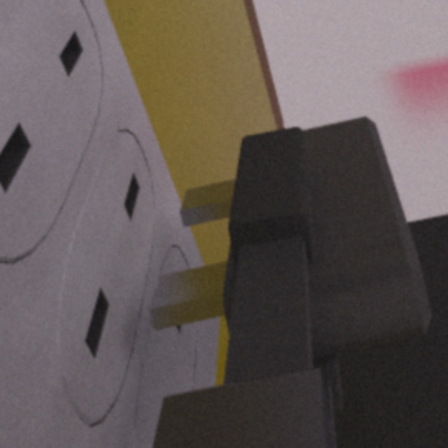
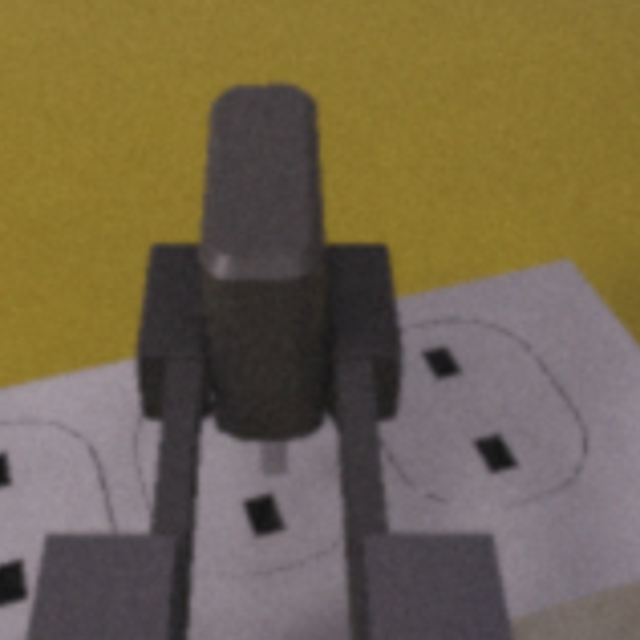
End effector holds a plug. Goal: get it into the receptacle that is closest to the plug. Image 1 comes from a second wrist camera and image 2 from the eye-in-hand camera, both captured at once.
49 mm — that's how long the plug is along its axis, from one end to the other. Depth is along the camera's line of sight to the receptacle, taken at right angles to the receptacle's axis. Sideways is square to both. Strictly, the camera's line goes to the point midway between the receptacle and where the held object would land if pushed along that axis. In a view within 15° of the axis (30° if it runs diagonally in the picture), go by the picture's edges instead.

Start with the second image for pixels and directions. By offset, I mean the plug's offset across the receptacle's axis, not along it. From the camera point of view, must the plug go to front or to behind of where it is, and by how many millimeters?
To front, 3.8 mm

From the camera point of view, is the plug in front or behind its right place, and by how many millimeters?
Behind, 3.8 mm

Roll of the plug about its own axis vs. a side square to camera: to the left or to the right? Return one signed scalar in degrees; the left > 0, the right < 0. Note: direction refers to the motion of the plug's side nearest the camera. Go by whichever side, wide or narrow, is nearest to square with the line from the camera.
2

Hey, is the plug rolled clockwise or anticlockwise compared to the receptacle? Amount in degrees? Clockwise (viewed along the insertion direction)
17° clockwise

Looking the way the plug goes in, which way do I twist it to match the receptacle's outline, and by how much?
Counterclockwise, 17°

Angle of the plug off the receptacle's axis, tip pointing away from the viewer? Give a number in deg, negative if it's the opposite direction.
0

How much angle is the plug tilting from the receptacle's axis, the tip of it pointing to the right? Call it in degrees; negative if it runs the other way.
1

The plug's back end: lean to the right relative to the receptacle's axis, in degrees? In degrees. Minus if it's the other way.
-1
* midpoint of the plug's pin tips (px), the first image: (171, 249)
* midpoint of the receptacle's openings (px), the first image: (117, 251)
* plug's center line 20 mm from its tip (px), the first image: (263, 229)
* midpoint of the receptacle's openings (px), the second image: (244, 462)
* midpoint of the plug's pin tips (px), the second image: (275, 407)
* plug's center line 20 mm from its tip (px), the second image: (270, 318)
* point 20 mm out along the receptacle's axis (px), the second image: (239, 379)
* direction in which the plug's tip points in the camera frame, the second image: [0.04, 0.76, 0.65]
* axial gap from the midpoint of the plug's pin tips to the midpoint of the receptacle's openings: 9.0 mm
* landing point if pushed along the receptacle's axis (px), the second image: (276, 443)
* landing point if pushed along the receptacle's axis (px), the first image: (129, 258)

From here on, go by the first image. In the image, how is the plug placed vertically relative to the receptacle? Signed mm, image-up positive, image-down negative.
-1.5 mm

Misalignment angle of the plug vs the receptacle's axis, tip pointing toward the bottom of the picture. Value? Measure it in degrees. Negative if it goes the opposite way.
1

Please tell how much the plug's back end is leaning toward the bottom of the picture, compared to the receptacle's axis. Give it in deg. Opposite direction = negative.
-1
